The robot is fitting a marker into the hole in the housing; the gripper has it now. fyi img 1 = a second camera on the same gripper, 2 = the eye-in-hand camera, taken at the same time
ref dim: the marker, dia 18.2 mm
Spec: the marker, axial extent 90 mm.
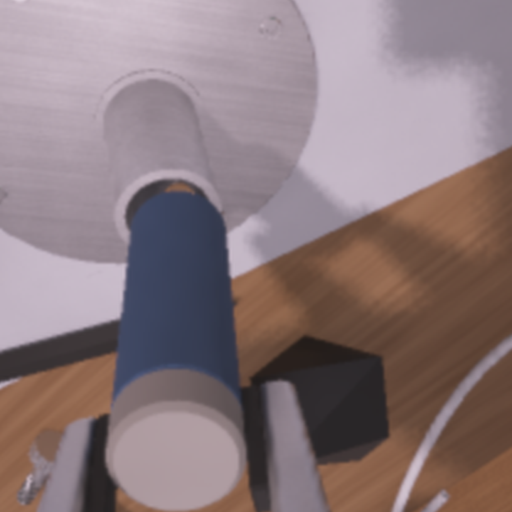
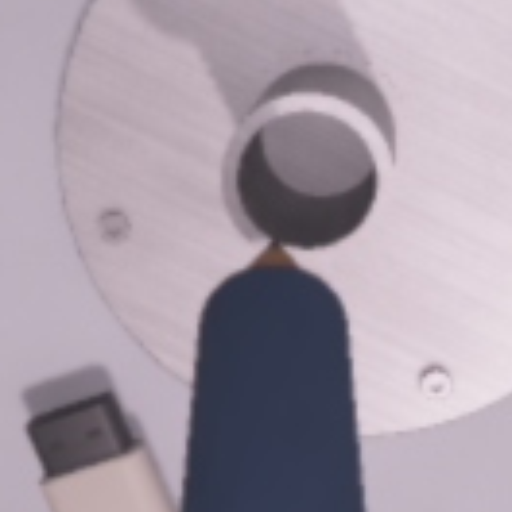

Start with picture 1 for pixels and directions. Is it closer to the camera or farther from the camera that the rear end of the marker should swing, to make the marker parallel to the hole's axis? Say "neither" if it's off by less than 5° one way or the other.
farther
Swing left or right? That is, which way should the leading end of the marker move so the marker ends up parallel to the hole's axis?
left
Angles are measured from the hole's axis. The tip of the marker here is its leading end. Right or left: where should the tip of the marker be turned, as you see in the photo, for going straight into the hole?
left
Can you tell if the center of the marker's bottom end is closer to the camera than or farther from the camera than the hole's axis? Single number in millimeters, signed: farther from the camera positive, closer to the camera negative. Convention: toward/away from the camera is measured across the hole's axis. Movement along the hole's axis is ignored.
-9.0
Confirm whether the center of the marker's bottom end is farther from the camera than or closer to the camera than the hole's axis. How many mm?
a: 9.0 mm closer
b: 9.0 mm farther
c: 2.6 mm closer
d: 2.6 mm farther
a
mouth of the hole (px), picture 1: (168, 214)
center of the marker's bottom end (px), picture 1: (178, 183)
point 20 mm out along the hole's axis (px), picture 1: (179, 272)
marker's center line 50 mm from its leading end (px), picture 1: (177, 304)
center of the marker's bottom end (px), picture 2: (274, 247)
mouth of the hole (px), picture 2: (306, 180)
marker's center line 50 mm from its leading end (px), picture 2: (273, 442)
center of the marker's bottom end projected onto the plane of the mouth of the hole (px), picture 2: (275, 243)
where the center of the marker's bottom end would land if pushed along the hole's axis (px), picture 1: (177, 177)
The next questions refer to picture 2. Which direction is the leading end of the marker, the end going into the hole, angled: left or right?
left
